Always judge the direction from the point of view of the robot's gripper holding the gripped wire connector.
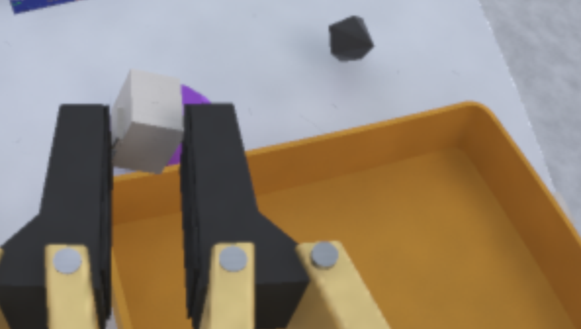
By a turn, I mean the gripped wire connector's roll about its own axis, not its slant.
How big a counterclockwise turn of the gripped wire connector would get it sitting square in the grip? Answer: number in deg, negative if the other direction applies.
19
